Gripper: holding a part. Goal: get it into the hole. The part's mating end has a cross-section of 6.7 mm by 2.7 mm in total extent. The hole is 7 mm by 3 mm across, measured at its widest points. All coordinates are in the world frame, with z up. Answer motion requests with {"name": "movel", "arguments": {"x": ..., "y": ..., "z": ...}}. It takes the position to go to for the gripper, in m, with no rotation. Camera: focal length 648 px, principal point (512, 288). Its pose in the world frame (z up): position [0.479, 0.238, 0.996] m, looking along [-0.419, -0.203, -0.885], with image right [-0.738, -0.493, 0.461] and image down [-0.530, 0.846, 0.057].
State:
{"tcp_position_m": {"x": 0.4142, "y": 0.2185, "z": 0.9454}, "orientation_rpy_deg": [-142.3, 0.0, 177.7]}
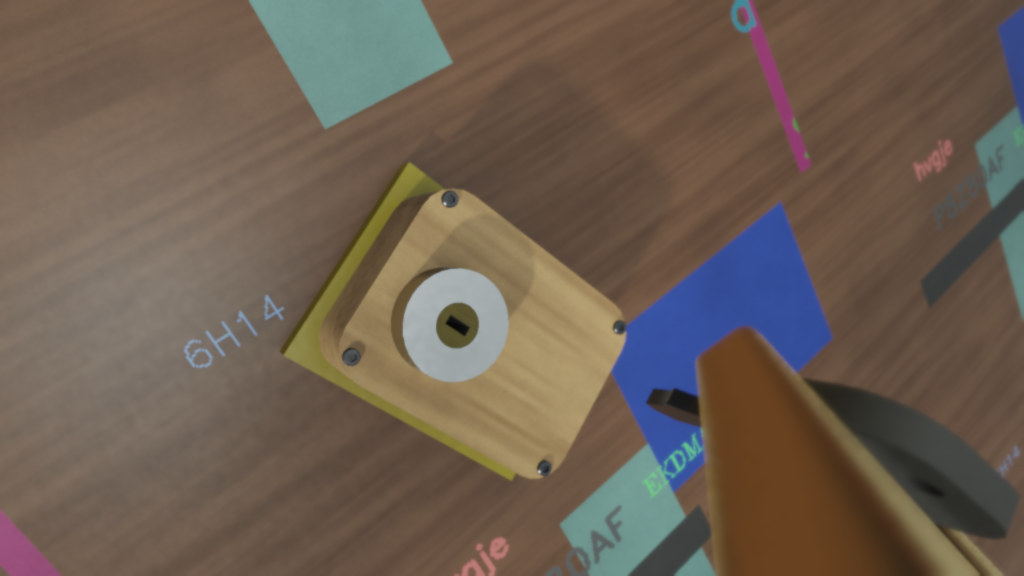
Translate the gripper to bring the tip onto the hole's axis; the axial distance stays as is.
{"name": "movel", "arguments": {"x": 0.4138, "y": 0.2154, "z": 0.9454}}
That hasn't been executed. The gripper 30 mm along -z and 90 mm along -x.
{"name": "movel", "arguments": {"x": 0.3242, "y": 0.2185, "z": 0.9154}}
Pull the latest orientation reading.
[-142.3, 0.0, 177.7]
